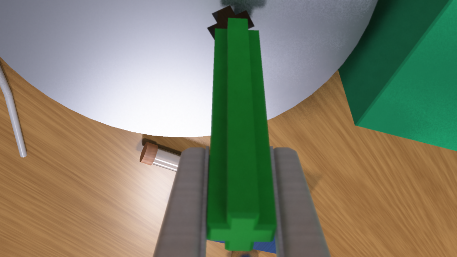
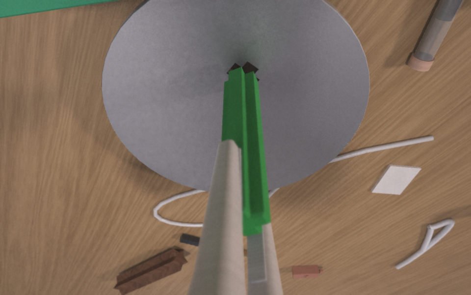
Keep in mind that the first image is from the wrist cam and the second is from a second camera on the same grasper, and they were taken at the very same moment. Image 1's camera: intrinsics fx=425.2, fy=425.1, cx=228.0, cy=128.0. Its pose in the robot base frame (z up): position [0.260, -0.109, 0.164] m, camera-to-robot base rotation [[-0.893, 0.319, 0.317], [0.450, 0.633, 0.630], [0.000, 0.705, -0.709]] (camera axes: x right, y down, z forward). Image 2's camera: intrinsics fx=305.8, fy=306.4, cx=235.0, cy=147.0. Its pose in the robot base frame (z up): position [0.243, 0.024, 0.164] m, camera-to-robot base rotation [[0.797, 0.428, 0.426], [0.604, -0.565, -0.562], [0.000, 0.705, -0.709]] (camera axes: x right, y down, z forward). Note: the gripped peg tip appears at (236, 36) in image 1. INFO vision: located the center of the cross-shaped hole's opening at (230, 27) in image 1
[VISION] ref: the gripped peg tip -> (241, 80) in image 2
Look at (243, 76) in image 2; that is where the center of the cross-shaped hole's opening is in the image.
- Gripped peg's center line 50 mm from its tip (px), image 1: (238, 145)
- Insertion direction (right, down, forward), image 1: [0.00, -0.71, 0.71]
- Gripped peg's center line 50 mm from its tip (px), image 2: (242, 159)
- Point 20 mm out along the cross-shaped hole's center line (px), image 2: (244, 101)
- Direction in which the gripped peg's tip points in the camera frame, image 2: [0.00, -0.71, 0.71]
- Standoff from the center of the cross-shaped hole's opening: 0.6 cm
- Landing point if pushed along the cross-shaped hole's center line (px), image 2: (240, 73)
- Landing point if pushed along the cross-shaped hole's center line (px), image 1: (236, 26)

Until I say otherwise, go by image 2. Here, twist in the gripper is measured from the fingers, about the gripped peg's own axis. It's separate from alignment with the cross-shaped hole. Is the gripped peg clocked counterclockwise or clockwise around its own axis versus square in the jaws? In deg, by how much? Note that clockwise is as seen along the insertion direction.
Clockwise, 3°

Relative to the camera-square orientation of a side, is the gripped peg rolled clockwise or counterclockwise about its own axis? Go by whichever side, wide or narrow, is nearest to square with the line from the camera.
Counterclockwise

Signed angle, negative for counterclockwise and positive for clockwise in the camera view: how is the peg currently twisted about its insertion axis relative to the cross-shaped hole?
30°

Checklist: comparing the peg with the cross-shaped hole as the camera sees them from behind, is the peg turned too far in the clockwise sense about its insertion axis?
Yes

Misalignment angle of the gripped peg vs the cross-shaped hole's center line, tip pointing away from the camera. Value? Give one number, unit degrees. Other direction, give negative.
0

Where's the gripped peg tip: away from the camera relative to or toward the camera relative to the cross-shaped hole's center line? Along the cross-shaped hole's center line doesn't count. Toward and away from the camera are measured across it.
Toward

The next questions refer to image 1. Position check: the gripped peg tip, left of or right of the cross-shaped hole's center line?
Right
